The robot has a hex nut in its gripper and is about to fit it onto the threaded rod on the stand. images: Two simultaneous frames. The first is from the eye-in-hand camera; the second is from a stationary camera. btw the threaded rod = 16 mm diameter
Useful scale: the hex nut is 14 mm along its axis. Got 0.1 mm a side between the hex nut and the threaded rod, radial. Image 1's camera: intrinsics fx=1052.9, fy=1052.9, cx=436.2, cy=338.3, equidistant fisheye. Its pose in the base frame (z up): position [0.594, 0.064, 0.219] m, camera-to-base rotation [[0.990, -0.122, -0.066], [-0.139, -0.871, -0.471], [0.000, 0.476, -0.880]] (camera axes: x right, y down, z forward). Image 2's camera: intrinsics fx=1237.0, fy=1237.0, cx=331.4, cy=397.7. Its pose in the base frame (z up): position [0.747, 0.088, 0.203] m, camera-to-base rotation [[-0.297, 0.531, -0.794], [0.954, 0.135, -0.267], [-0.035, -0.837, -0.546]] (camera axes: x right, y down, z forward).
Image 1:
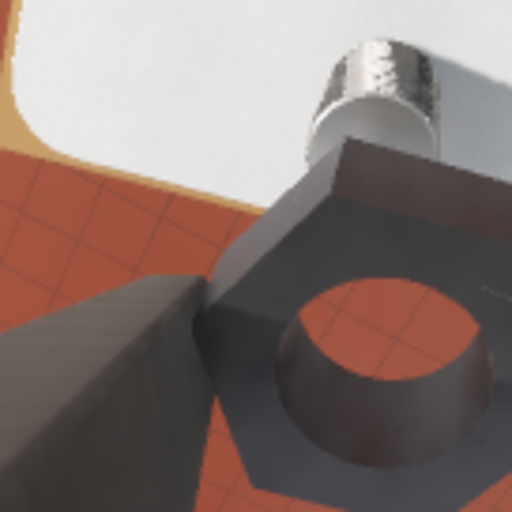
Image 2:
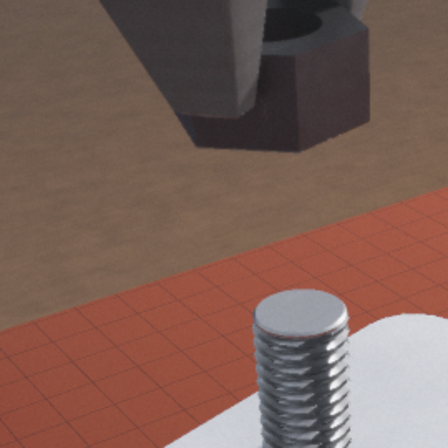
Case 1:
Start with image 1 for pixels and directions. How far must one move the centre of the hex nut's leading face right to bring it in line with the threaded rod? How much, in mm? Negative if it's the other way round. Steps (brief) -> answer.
Leading end at (391, 297), threaded rod at (372, 157)
Gap along the axis ≈ 33.5 mm
Pushed straight on, it lands at (402, 167)
Its miss has a component of 31.3 px right
Scale that way ≈ 8.79 px/mm
Offset = 31.3 / 8.79 = 3.6 mm
So: -3.6
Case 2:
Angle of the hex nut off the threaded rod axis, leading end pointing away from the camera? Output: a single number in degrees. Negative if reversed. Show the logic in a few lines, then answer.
If it were straight, the hex nut would be seen about 26° from end-on
It's seen about 26° from end-on
Its tail end leans 26 - 26 = 0°
So: 0
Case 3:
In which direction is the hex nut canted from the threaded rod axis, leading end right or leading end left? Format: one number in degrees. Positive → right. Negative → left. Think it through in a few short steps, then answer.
Leading end at (391, 297)
10 mm back along its center line: (386, 354)
If it were straight, that would be at (386, 354)
The difference has a component of 0.0 px right
At about 13.06 px/mm, that's 0.0 / 13.06 = 0.0 mm
Its tail end leans asin(0.0 / 10) = 0° that way
So: 0
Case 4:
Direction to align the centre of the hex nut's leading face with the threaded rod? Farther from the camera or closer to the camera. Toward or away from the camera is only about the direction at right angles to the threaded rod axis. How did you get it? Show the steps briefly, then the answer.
Image 1: leading end at (391, 297), threaded rod at (372, 157)
Image 2: leading end at (270, 118), threaded rod at (299, 310)
Let g be the gap along the axis, d the offset away from image 1's camera, and s the offset to the right in image 1
s ≈ 3.6 mm
In image 1 it looks 11.4 mm out along the axis: 0.32 g + 0.95 d - 0.04 s = 11.4
In image 2 it looks 28.1 mm out along the axis: 0.87 g + 0.29 d - 0.39 s = 28.1
Solving: g = 33.6 mm, d = 0.8 mm
So: closer
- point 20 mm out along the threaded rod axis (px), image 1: (360, 223)
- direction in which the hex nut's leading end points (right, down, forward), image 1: [0.00, -0.47, 0.88]
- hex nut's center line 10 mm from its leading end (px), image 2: (266, 50)
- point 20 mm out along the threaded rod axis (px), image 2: (293, 196)
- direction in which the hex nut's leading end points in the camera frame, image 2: [0.03, 0.84, 0.55]
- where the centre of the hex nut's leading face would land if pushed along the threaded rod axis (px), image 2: (283, 318)
